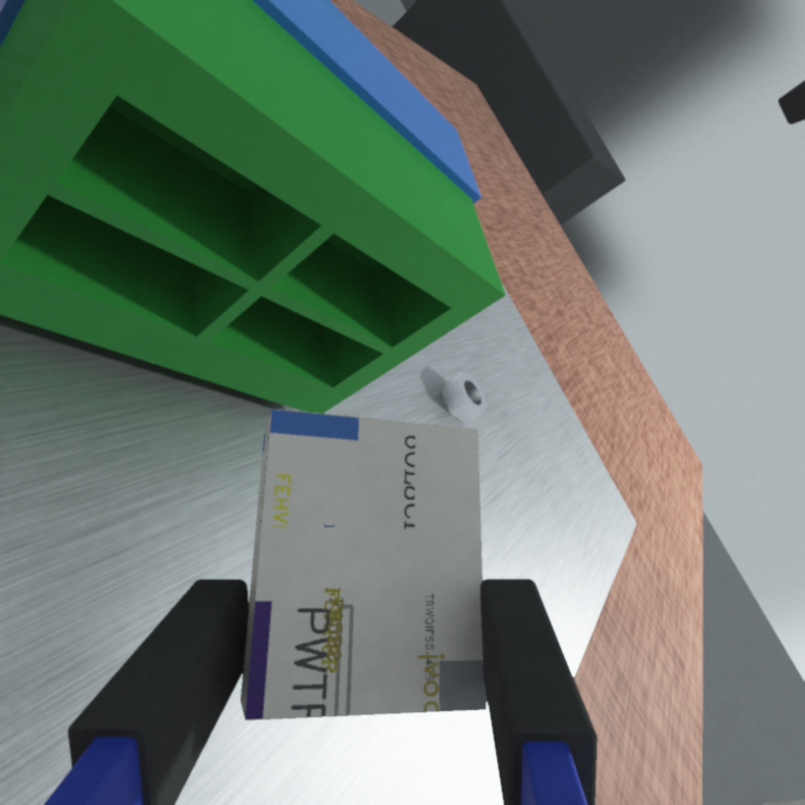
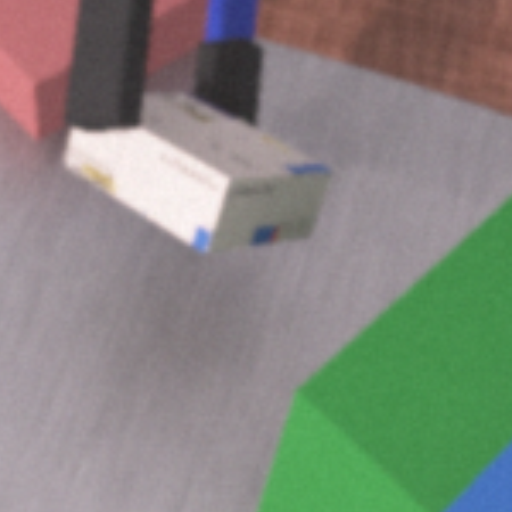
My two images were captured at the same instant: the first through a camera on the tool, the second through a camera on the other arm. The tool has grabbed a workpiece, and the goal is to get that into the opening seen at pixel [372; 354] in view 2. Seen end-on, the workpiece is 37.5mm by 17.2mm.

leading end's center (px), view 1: (368, 431)
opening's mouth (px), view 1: (367, 298)
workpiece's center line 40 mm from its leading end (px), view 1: (361, 661)
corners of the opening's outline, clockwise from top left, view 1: (270, 287), (333, 233), (451, 308), (392, 347)
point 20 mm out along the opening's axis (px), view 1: (382, 369)
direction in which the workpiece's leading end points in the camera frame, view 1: [0.01, -0.95, 0.32]
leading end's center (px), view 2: (272, 210)
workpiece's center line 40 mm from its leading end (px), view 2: (148, 138)
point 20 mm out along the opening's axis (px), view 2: (302, 292)
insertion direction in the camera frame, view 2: [0.68, 0.68, -0.28]
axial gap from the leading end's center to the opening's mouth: 38.4 mm
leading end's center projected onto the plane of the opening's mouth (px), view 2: (404, 323)
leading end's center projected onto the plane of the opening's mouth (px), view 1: (339, 278)
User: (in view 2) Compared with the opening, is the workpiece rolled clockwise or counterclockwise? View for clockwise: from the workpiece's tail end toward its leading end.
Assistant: counterclockwise
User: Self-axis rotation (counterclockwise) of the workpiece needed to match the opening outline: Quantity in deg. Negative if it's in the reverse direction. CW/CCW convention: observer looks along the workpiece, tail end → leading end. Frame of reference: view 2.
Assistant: -33
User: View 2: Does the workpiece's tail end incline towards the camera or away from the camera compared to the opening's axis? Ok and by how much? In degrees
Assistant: away, 13°
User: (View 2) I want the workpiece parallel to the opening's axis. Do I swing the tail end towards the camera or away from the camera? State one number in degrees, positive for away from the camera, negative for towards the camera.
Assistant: -13
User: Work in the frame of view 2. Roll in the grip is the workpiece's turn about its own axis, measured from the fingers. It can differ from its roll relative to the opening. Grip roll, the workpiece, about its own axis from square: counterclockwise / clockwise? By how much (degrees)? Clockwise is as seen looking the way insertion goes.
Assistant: clockwise, 20°
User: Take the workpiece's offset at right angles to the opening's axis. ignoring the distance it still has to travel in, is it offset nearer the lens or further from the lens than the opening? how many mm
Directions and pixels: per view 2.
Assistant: further from the lens, 4.0 mm
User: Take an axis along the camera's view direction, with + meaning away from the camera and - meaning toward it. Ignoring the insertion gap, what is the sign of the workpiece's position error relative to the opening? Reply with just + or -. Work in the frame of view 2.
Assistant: +
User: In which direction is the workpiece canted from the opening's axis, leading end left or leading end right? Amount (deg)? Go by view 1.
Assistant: right, 12°
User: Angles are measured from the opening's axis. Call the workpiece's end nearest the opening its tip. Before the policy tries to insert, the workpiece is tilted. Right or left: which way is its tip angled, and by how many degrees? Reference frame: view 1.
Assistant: Right, 12 degrees
